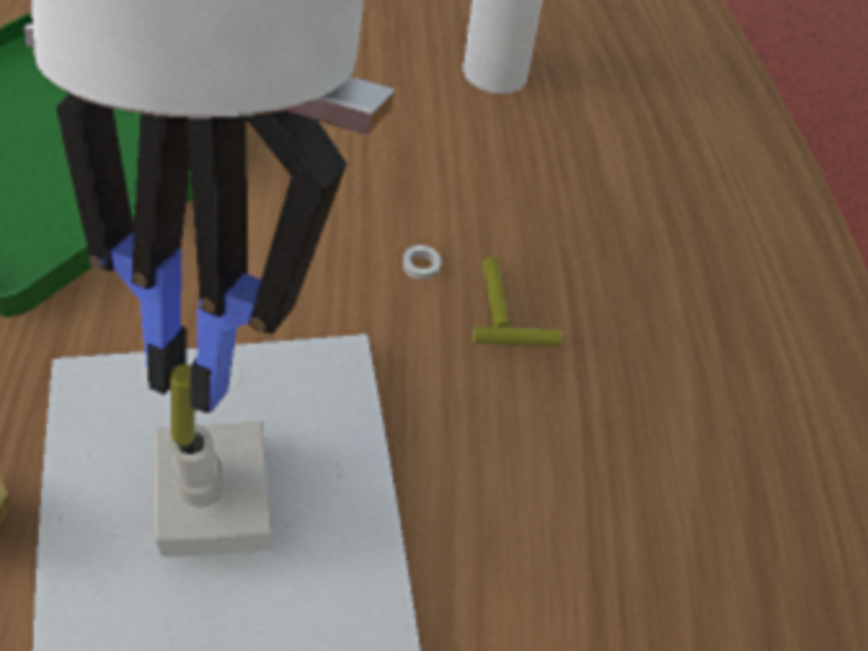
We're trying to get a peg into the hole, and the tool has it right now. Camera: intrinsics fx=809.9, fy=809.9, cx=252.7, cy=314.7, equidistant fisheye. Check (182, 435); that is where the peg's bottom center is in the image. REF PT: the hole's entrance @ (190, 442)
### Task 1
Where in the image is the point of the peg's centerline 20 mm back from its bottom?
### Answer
(183, 409)
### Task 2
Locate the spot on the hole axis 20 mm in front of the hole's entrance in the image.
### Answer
(184, 412)
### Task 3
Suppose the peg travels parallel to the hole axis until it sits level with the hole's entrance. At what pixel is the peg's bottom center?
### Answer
(183, 438)
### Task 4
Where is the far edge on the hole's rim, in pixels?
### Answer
(188, 431)
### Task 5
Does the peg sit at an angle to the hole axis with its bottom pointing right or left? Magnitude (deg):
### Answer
7° left
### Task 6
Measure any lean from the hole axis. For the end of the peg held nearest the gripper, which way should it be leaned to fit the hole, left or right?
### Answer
left
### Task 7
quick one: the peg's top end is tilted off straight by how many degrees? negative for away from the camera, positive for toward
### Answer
+5°
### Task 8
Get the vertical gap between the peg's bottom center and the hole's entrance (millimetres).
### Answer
2.0
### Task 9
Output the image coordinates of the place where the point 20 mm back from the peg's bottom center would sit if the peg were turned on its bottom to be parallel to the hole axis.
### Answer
(175, 405)
